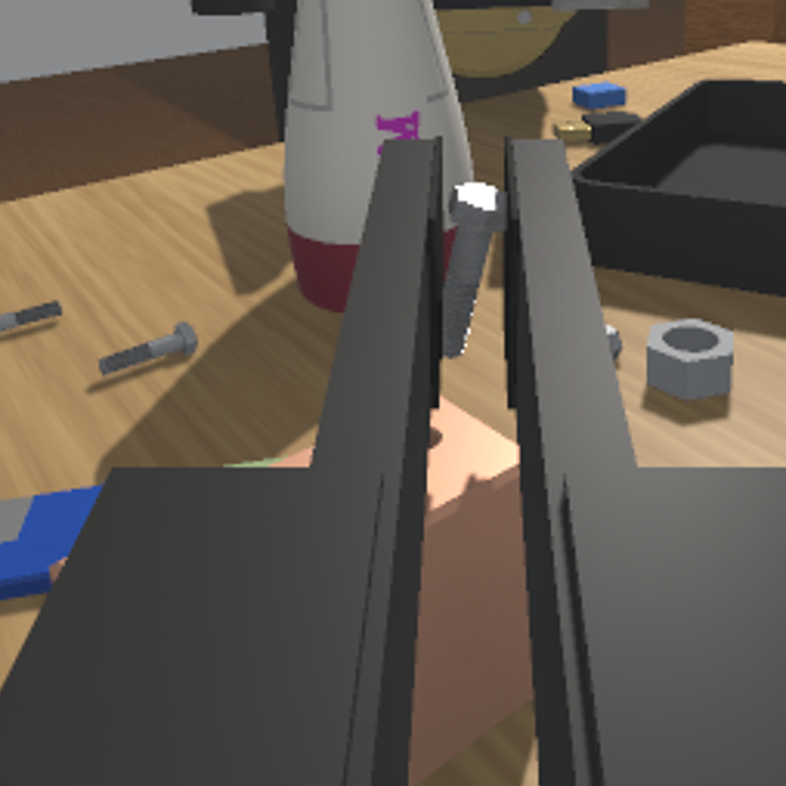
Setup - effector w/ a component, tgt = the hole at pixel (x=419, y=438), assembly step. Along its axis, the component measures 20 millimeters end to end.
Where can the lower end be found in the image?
(446, 348)
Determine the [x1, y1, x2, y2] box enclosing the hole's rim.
[399, 426, 439, 449]
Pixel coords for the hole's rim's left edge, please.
(399, 439)
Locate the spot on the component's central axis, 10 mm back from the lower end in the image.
(464, 274)
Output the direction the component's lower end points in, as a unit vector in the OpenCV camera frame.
[-0.21, 0.89, 0.42]
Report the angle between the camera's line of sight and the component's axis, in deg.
56
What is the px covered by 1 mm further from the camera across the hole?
4.8
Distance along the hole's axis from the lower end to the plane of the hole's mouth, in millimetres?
11.4 mm
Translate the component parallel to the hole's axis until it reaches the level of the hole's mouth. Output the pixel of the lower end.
(452, 434)
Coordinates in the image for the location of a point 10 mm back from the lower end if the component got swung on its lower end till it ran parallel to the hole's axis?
(441, 268)
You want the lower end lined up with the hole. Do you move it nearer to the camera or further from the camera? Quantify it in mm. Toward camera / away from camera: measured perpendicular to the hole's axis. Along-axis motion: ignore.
0.1 mm nearer
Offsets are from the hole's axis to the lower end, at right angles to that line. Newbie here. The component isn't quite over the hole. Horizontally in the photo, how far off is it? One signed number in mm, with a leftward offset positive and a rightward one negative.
-3.9 mm
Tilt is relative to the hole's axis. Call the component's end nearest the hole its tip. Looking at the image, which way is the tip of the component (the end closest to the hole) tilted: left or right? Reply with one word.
left
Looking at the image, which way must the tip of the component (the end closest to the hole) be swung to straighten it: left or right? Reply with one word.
right
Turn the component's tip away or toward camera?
toward
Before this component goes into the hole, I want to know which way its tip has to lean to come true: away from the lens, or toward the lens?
Toward the lens
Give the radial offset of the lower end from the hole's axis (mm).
3.9
